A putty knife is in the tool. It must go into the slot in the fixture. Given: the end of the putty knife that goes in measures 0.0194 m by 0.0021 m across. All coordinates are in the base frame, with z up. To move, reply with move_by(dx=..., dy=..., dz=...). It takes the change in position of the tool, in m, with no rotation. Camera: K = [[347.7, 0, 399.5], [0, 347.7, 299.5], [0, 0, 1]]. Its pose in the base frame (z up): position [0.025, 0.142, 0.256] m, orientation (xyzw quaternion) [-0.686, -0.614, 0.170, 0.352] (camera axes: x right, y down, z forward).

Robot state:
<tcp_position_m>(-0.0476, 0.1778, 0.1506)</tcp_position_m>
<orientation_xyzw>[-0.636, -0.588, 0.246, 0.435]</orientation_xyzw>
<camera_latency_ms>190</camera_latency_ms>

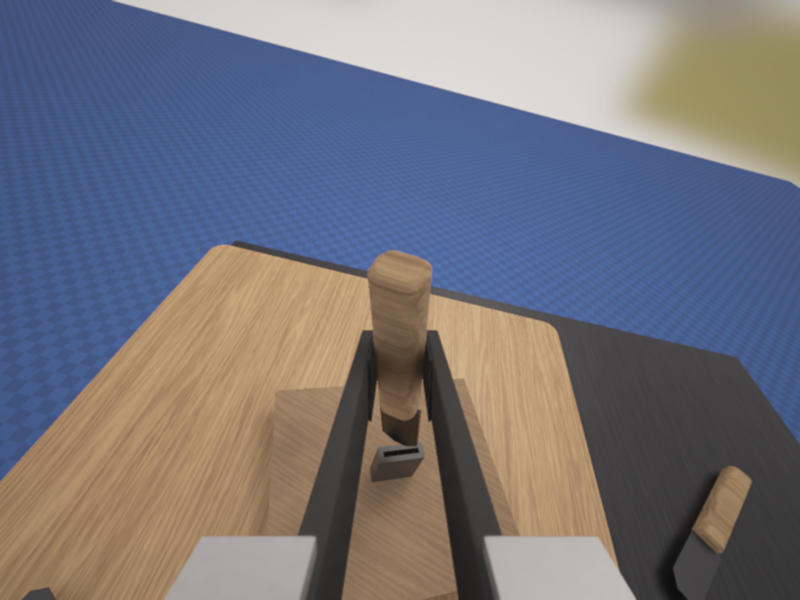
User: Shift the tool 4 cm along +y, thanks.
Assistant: move_by(dx=0.0000, dy=0.0400, dz=0.0000)
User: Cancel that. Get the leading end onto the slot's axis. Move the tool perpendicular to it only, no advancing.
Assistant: move_by(dx=0.0012, dy=0.0029, dz=0.0000)
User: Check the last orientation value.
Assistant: [-0.636, -0.588, 0.246, 0.435]
